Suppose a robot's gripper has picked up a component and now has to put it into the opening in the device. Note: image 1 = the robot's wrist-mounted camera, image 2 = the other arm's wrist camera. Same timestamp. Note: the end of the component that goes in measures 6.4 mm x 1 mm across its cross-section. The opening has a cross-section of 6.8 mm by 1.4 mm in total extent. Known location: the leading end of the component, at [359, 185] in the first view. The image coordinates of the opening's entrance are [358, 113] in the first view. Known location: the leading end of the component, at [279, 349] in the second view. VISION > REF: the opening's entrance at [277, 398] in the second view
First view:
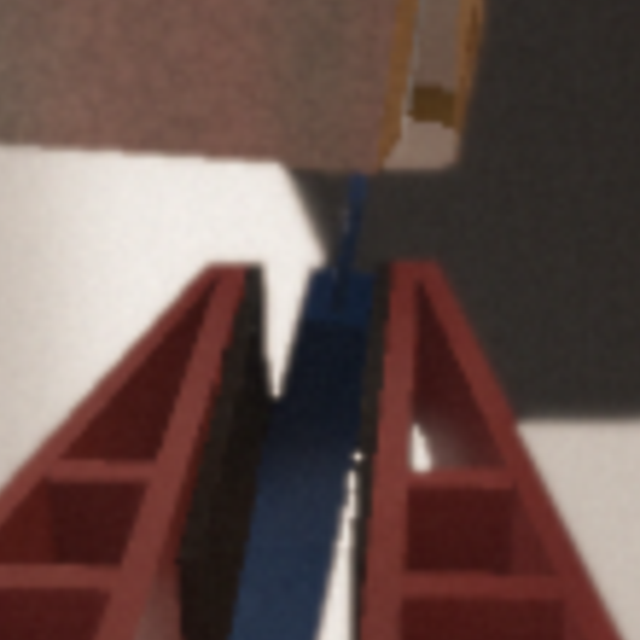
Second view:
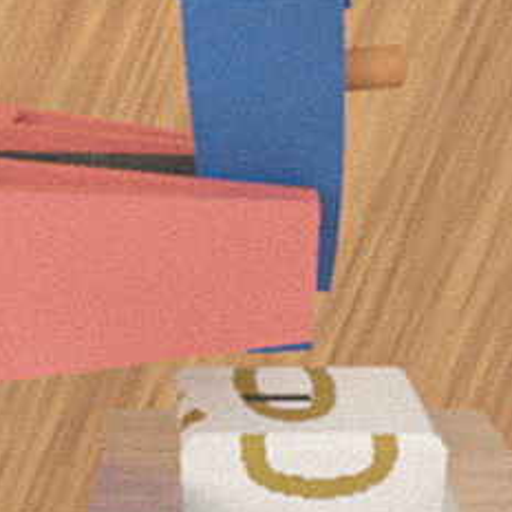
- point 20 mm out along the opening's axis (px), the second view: [285, 206]
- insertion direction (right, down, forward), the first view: [0.00, -0.88, -0.48]
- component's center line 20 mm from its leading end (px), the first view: [311, 439]

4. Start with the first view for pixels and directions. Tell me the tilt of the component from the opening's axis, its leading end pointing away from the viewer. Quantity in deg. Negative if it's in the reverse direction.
5

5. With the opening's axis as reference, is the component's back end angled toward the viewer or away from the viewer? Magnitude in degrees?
5 deg toward
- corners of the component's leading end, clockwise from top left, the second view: [246, 347], [311, 344], [312, 351], [246, 353]

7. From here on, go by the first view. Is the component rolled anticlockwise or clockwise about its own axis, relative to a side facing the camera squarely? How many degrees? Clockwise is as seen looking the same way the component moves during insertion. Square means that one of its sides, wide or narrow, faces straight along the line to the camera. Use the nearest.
Can't tell exactly from this view: probably between 8 deg clockwise and 21 deg anticlockwise. A closer look or another angle would help.
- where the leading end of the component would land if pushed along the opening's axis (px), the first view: [359, 113]
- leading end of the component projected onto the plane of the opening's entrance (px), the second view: [277, 397]
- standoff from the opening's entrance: 5.3 mm

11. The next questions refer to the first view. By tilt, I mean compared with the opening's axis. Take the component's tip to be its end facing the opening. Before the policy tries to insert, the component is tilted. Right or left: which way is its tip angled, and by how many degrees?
Right, 11 degrees
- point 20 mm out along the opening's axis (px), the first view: [361, 370]

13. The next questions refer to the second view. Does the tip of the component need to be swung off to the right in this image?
No.
